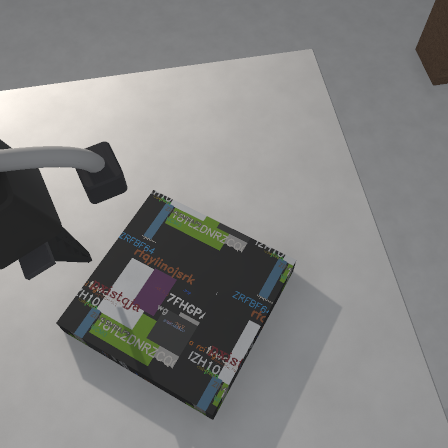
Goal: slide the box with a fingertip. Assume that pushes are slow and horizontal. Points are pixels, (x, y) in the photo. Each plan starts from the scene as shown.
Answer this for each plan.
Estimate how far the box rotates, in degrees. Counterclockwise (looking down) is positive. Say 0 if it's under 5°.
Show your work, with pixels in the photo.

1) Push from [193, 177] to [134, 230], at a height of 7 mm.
Center of mass: [180, 295]
Looking along the push, its line passes 90 mm right of the center of mass.
Pushing on the right turns it counterclockwise.
Answer: 22

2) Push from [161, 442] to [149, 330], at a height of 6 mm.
Center of mass: [180, 295]
Looking along the push, its line passes 35 mm left of the center of mass.
Pushing on the left turns it clockwise.
Answer: -15

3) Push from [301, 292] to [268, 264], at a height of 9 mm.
Center of mass: [180, 295]
Looking along the push, its line passes 87 mm right of the center of mass.
Pushing on the right turns it counterclockwise.
Answer: 14

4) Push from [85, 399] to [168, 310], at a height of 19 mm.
Center of mass: [180, 295]
Looking along the push, its line passes 2 mm right of the center of mass.
That leaves almost no lever to turn it.
Answer: 0

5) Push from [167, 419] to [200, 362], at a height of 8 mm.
Center of mass: [180, 295]
Looking along the push, its line passes 49 mm right of the center of mass.
Pushing on the right turns it counterclockwise.
Answer: 11
